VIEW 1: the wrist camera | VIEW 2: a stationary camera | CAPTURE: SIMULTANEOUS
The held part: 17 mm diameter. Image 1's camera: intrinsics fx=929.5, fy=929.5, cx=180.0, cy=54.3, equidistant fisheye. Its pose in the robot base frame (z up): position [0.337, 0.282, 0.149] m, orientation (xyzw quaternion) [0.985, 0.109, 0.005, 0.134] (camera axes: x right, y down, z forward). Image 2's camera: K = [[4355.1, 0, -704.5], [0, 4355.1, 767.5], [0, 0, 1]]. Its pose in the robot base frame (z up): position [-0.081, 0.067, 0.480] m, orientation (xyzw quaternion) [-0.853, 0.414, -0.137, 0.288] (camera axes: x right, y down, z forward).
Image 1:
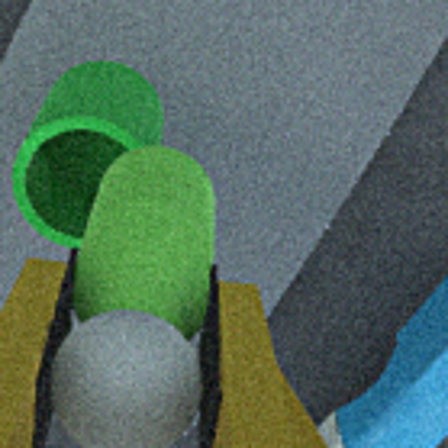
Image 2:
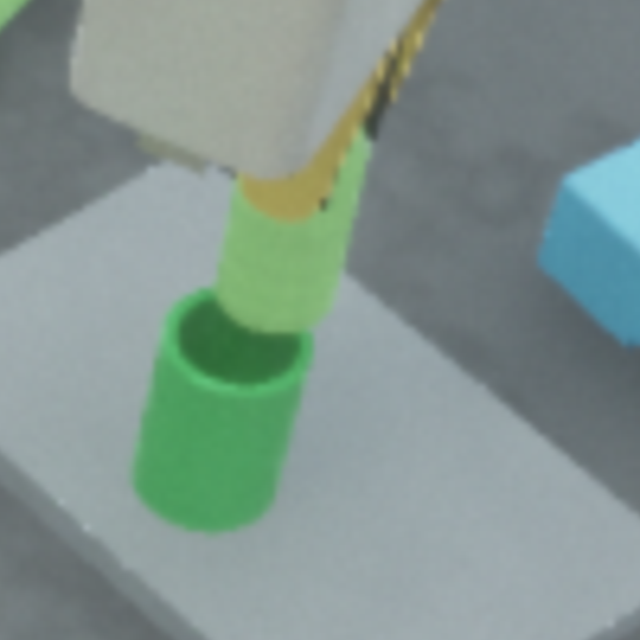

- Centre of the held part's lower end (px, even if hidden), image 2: [274, 292]
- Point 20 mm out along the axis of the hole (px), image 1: [65, 247]
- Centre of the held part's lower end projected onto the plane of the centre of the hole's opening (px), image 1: [156, 197]
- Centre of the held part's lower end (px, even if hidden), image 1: [156, 199]
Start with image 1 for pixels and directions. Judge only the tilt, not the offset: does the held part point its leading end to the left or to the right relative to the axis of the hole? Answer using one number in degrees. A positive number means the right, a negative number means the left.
1
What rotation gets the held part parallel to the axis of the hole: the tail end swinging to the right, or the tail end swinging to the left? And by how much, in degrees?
1 degree right
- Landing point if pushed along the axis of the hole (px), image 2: [274, 294]
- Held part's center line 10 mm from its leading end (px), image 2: [284, 243]
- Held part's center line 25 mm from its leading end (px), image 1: [143, 277]
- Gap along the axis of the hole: 0 mm
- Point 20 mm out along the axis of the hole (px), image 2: [262, 241]
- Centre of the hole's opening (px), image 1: [83, 185]
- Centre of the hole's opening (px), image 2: [237, 340]
